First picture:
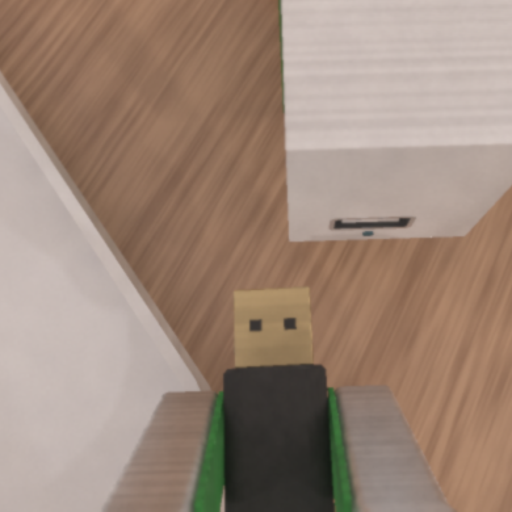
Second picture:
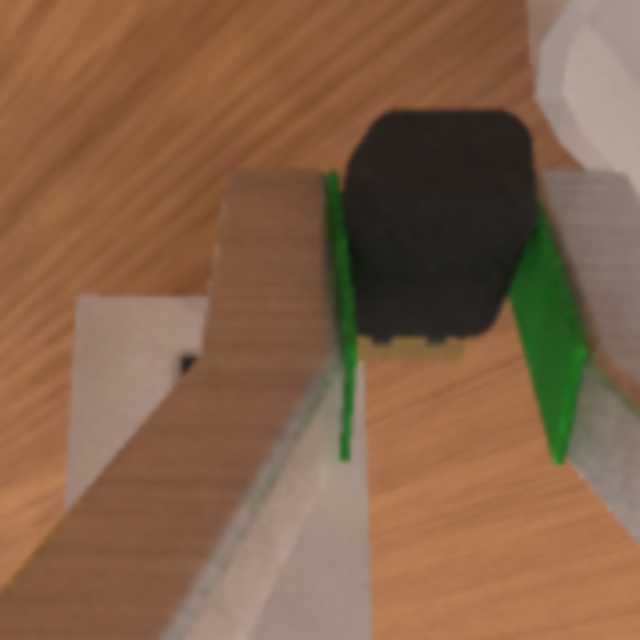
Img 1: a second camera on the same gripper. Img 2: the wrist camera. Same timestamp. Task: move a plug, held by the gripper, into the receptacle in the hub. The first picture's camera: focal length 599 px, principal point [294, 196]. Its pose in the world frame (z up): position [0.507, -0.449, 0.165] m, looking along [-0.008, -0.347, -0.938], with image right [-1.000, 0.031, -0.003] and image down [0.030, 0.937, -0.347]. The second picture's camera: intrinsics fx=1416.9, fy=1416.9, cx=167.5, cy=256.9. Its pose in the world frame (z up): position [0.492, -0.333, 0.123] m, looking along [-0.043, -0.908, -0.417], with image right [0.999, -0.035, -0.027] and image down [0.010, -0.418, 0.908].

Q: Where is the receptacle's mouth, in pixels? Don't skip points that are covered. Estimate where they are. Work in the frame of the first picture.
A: [371, 223]
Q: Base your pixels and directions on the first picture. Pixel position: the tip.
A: [272, 290]
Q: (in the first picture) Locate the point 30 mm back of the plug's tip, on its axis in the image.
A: [279, 496]
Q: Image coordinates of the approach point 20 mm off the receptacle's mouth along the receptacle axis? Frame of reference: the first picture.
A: [381, 345]
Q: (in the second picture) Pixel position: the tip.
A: [402, 342]
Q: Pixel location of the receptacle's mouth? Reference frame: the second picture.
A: [236, 377]
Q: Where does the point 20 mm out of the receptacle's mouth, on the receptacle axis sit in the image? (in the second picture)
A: [238, 306]
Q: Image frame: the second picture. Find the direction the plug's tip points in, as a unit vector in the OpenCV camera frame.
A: [0.05, 0.44, 0.89]
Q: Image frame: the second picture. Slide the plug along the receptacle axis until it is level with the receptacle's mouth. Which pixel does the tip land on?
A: [391, 378]
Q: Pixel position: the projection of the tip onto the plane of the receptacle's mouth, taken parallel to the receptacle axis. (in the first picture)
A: [270, 226]
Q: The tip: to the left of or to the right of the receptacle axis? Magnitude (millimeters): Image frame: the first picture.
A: left, 16.8 mm
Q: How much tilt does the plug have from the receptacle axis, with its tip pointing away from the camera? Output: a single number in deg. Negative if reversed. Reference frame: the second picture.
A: -1
